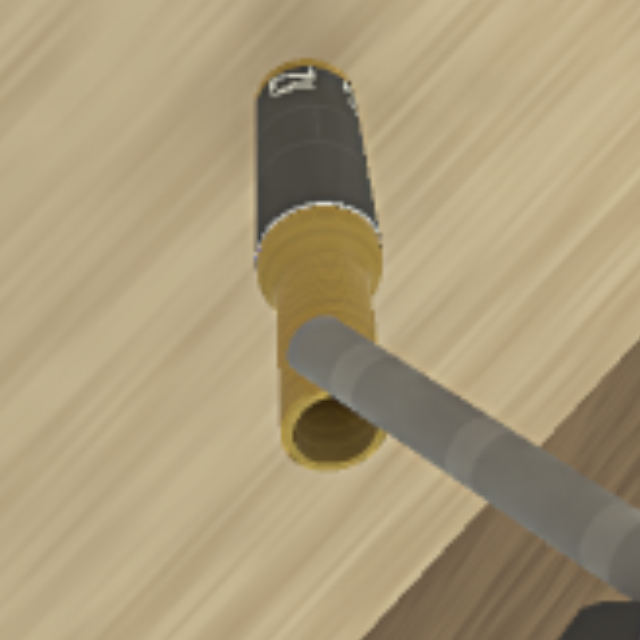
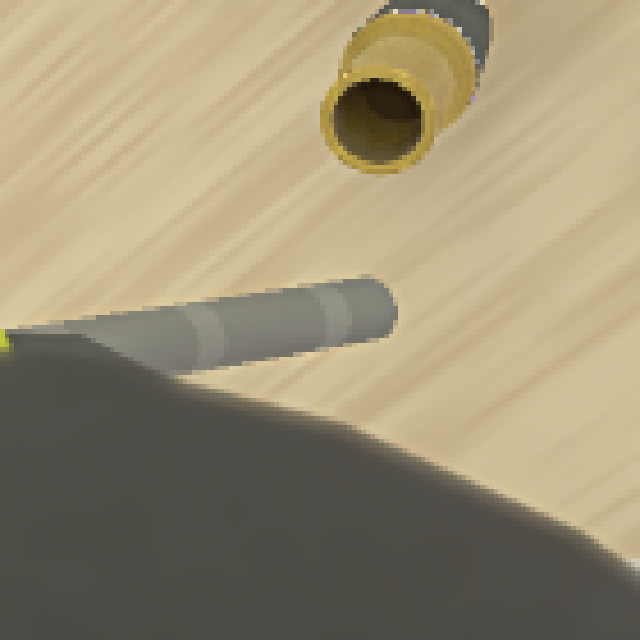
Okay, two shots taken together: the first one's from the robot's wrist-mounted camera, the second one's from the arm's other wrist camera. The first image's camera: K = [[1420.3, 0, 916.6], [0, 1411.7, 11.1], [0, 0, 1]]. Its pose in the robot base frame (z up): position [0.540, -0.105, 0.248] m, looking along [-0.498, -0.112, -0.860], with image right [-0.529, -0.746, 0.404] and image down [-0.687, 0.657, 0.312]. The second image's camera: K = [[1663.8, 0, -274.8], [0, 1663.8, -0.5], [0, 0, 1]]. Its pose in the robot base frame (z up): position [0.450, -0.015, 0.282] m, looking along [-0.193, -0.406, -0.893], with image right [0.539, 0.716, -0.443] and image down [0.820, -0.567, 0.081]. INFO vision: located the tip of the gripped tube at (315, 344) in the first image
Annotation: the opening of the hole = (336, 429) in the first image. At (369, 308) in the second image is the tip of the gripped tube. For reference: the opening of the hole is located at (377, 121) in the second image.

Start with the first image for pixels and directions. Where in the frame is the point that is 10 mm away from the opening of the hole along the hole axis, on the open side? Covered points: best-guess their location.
(341, 483)
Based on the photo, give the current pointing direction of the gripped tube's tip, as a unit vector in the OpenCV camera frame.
[-0.81, -0.26, 0.53]
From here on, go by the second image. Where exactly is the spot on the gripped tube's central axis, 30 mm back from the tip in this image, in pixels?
(159, 343)
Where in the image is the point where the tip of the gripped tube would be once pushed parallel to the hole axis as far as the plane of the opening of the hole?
(378, 285)
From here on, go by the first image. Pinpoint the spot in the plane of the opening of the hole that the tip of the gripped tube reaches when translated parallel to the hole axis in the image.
(311, 297)
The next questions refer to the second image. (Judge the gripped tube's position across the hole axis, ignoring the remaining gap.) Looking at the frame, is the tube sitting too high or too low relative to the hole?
Too low
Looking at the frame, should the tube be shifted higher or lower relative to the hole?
Higher
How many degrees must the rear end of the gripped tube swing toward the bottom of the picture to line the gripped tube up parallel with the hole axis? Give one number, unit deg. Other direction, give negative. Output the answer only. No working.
2.9
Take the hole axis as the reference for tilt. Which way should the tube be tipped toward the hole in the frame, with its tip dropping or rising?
rising
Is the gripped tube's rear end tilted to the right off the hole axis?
no
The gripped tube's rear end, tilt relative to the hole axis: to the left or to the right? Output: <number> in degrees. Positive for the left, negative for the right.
30.2
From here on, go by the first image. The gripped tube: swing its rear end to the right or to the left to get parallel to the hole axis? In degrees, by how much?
left, 30.3 degrees
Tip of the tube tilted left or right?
Left
